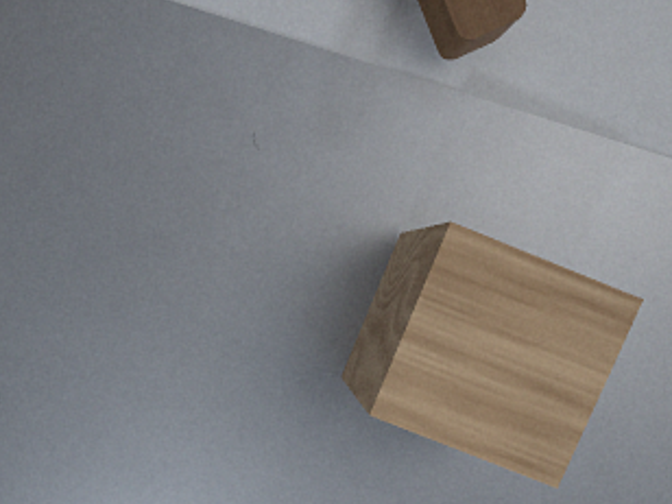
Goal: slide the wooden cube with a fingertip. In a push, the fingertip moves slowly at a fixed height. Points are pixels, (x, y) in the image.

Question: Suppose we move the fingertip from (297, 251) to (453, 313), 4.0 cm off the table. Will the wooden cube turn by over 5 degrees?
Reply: Yes
